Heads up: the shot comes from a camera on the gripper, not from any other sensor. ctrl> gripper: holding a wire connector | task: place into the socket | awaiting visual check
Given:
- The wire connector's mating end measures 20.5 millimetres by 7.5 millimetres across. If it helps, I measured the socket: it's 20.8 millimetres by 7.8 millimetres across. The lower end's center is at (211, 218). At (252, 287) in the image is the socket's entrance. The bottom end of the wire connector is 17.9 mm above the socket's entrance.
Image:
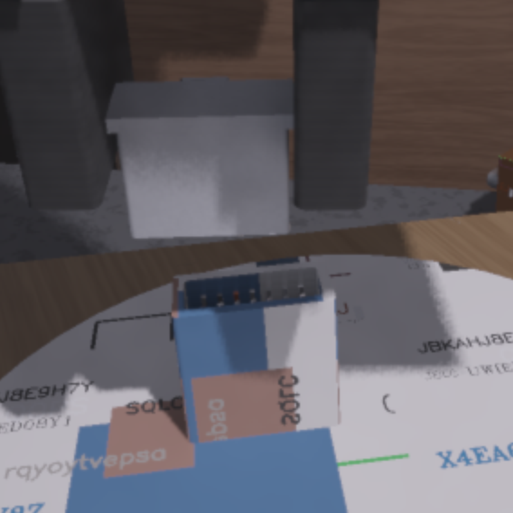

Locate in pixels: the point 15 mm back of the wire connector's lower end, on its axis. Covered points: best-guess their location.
(204, 125)
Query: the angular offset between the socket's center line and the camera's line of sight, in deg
56°
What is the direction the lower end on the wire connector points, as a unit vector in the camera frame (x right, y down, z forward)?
[0.00, 0.82, 0.57]
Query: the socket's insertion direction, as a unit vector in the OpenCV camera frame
[0.05, 0.92, 0.40]
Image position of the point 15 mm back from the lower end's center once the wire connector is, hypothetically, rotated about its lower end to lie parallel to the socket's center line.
(200, 114)
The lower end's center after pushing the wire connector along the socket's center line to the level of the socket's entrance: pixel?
(222, 329)
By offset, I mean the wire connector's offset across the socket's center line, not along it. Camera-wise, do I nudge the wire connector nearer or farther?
farther
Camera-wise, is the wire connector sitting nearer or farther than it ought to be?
nearer
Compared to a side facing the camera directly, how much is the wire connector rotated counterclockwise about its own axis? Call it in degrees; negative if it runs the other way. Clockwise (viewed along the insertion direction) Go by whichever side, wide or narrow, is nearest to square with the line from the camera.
-5
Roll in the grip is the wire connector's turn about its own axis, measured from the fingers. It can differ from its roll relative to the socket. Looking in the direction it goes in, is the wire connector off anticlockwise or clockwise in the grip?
anticlockwise
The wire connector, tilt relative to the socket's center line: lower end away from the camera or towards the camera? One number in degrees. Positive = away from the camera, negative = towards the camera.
12
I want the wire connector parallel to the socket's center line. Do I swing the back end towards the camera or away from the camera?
away
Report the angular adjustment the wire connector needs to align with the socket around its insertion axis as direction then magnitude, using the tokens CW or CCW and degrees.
CCW 5
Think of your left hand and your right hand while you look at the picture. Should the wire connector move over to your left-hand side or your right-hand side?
It should move over to the right-hand side.
